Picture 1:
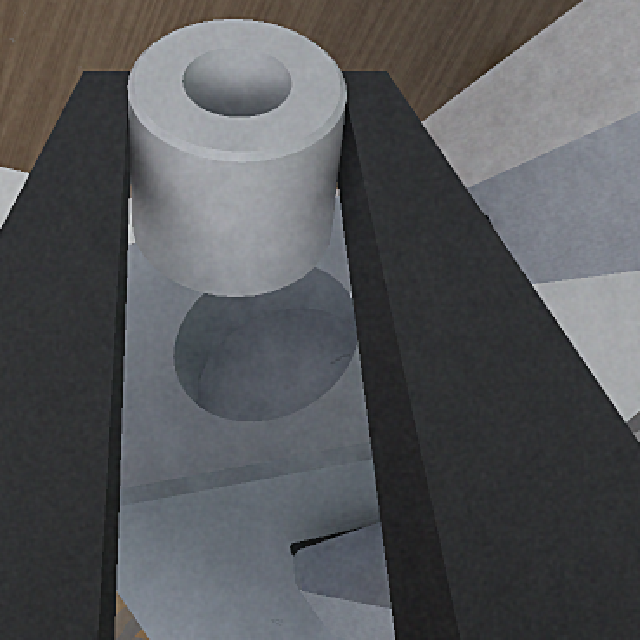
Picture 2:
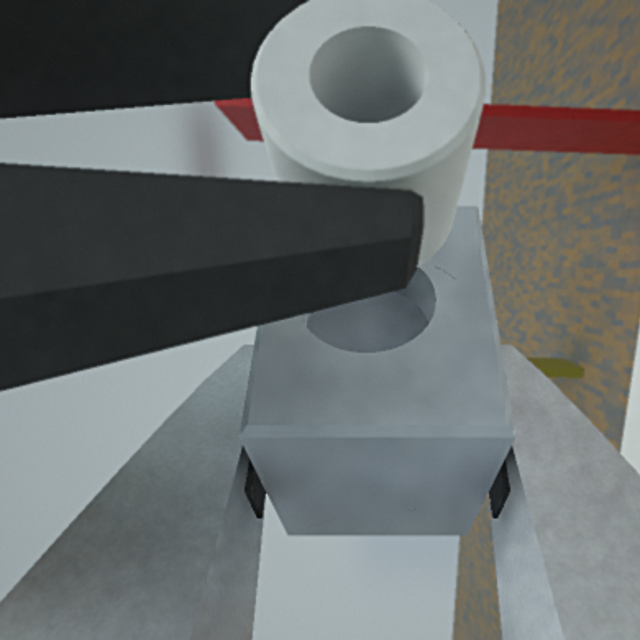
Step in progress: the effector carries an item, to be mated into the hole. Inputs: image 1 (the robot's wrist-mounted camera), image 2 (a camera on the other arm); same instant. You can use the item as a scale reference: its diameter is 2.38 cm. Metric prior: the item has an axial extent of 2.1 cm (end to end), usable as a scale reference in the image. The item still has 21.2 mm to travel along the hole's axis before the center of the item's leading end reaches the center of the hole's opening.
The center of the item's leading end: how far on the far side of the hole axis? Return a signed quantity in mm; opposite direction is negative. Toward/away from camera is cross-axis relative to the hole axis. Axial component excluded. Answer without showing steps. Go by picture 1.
0.4

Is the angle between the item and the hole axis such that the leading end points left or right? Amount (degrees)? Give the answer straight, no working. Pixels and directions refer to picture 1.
18° left

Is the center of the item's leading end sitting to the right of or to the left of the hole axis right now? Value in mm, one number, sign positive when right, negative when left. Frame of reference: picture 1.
2.1

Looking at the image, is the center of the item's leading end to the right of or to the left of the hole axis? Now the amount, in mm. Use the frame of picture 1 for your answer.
2.1 mm right
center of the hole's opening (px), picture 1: (264, 337)
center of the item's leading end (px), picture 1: (231, 218)
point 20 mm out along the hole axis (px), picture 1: (219, 234)
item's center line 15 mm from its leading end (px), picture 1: (235, 124)
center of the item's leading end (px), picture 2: (370, 202)
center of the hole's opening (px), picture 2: (366, 297)
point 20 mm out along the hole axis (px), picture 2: (364, 201)
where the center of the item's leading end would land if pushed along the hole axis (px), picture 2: (372, 305)
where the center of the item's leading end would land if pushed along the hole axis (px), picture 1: (278, 328)
